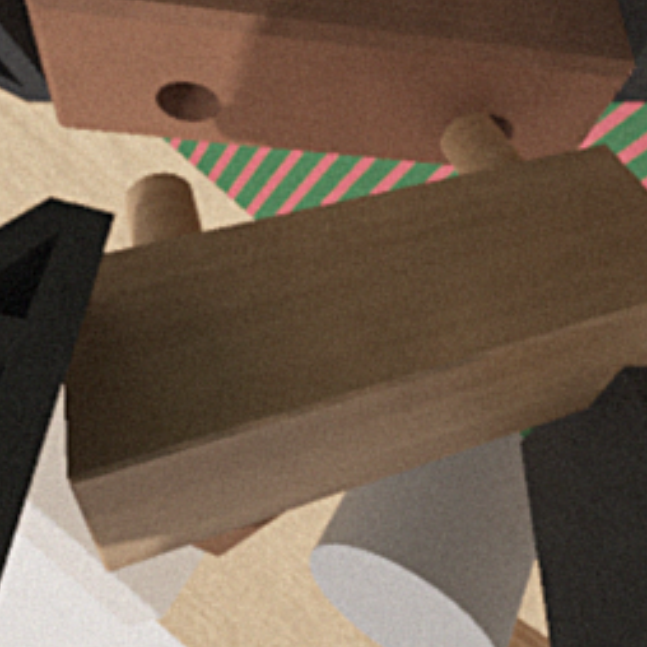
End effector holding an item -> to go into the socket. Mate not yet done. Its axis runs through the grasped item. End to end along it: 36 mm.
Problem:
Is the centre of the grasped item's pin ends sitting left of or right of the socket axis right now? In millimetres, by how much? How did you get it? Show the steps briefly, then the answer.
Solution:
Leading end at [322, 161], socket at [340, 118]
Gap along the axis ≈ 8.0 mm
Pushed straight in, it lands at [324, 111]
Its miss has a component of 16.4 px left
Scale that way ≈ 7.65 px/mm
Offset = 16.4 / 7.65 = 2.1 mm
Answer: Left, 2.1 mm
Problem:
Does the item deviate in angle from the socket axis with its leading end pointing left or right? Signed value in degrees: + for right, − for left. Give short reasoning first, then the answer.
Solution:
Leading end at [322, 161]
30 mm back along its center line: [414, 361]
If it were straight, that would be at [311, 413]
The difference has a component of 99.0 px right
At about 10.41 px/mm, that's 99.0 / 10.41 = 9.5 mm
Its back end leans asin(9.5 / 30) = 18° that way, so its leading end points left
Answer: -18
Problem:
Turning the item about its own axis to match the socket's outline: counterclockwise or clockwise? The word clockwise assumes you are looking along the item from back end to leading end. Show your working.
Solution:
Across its leading end, its midline runs from [125, 201] to [490, 128]
Matched to the socket, that would run from [123, 187] to [487, 140]
So it's rolled about 5° counterclockwise
Answer: Clockwise
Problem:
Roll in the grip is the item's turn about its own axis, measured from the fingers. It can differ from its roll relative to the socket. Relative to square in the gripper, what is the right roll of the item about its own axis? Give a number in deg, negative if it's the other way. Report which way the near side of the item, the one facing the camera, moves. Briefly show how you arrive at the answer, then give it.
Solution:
Across its leading end, its midline runs from [125, 201] to [490, 128]
Square in the fingers, that would run from [131, 132] to [468, 184]
So it's rolled about 24° left
Answer: -24
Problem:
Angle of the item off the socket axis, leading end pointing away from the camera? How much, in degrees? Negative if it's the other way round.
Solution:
15
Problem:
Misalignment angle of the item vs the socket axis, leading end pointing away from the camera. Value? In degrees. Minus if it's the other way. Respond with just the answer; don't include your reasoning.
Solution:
15
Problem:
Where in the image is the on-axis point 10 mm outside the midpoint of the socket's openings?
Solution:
[339, 182]
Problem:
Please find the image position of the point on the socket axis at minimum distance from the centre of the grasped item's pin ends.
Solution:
[339, 168]
